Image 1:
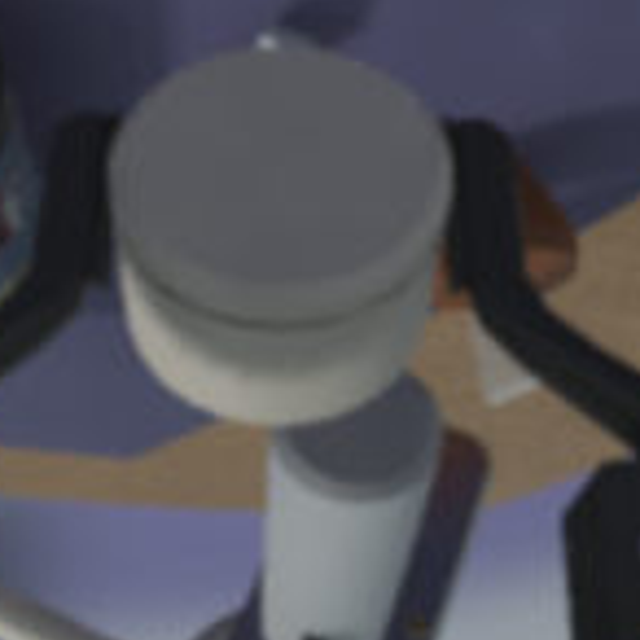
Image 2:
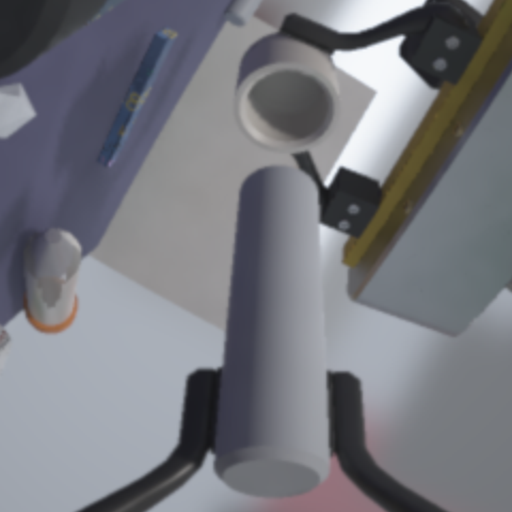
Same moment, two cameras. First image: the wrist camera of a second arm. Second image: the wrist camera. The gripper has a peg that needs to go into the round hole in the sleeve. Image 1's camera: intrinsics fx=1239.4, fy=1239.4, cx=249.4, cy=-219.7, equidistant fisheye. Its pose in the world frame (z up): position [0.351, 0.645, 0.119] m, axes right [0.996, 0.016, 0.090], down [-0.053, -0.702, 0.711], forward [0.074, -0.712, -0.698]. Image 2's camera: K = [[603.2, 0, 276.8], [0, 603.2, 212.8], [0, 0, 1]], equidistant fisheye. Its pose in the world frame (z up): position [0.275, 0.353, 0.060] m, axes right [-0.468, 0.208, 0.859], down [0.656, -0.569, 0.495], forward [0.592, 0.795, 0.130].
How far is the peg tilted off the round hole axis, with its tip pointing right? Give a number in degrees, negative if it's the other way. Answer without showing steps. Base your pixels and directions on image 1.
1
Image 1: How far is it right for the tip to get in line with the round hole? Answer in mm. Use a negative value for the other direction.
-10.4
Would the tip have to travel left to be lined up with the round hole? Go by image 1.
Yes
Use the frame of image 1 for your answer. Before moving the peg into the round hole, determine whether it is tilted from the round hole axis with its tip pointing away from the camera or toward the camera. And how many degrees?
0 degrees
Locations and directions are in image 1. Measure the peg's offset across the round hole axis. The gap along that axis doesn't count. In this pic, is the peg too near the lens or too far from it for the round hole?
Too near
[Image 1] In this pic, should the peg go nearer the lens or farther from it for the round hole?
Farther
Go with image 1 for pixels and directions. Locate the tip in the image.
[358, 420]
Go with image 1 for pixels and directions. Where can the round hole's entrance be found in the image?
[278, 293]
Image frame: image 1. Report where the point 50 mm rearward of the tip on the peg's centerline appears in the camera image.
[334, 558]
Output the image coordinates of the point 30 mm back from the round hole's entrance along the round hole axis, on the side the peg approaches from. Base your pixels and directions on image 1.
[274, 418]
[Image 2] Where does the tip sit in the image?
[278, 192]
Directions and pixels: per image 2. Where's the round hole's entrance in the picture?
[286, 110]
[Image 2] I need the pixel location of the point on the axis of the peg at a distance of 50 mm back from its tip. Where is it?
[275, 336]
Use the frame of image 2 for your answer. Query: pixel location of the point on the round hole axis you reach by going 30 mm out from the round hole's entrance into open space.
[286, 169]
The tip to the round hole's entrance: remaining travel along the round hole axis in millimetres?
27.1 mm
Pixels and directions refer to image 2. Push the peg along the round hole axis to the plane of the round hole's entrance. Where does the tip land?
[280, 137]
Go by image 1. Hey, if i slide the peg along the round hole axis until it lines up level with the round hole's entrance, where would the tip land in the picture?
[373, 307]
